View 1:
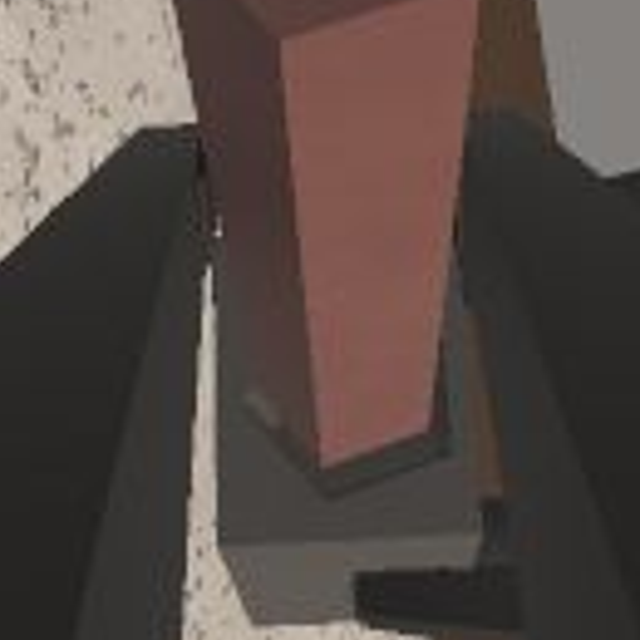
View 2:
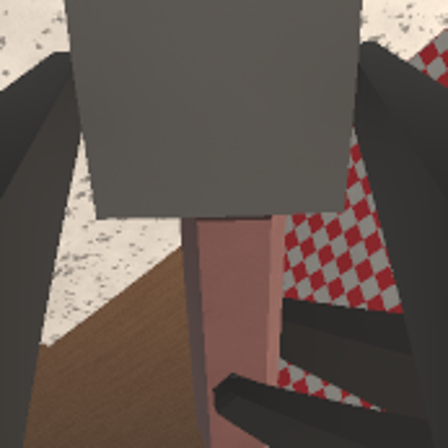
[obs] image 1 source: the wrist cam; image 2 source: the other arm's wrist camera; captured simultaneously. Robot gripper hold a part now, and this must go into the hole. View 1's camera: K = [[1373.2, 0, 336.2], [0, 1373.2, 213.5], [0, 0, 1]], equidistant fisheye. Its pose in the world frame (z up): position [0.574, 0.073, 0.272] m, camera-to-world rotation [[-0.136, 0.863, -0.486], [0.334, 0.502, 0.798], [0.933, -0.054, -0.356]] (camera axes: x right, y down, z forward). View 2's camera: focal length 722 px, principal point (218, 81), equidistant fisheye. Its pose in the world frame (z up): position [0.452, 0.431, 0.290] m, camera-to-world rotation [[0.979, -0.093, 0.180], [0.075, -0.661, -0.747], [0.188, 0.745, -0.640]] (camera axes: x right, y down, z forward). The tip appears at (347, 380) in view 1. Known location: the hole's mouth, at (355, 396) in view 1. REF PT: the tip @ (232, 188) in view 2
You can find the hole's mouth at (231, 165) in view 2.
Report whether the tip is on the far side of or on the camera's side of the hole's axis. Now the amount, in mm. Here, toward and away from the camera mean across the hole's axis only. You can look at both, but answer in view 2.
1.2 mm to the far side
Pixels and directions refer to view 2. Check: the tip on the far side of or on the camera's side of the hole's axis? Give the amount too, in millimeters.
1.2 mm to the far side
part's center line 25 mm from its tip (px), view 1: (345, 322)
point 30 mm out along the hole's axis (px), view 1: (353, 330)
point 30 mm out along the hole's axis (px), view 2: (233, 249)
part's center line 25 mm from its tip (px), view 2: (233, 256)
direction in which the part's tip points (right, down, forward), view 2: [-0.02, -0.86, -0.51]
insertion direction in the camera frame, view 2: [-0.02, -0.86, -0.51]
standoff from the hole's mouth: 8.7 mm
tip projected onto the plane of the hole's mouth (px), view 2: (232, 162)
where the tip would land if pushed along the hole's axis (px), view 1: (348, 398)
